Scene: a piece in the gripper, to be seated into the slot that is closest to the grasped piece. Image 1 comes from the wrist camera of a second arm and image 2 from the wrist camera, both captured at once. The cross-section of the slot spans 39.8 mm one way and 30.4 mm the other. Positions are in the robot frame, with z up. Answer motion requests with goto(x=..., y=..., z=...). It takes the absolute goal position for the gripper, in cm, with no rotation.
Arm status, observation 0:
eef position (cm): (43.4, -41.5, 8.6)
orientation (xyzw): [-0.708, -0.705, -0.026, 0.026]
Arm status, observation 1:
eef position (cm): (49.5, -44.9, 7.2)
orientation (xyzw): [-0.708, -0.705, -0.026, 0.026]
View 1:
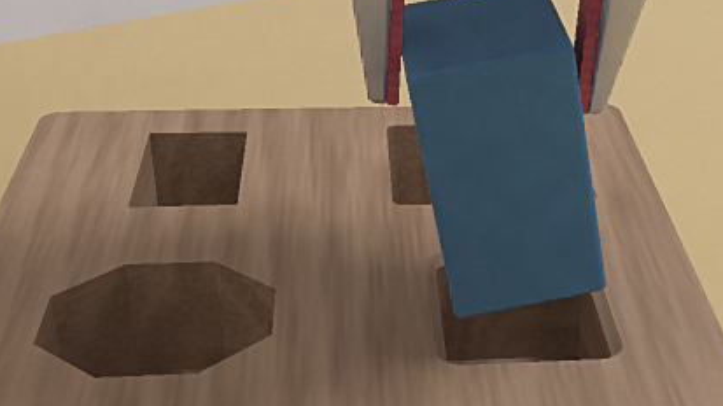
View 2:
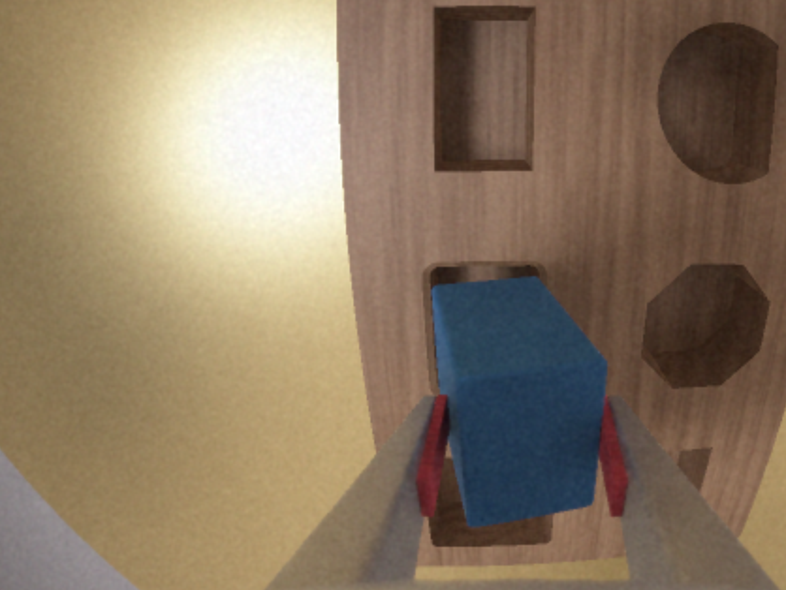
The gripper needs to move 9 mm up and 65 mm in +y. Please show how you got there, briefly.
Now at (49.5, -44.9, 7.2)
Move by (0.0, 6.5, 0.9)
x: 49.5 + 0.0 = 49.5
y: -44.9 + 6.5 = -38.4
z: 7.2 + 0.9 = 8.1
Answer: goto(x=49.5, y=-38.4, z=8.1)

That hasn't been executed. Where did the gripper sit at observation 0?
(43.4, -41.5, 8.6)
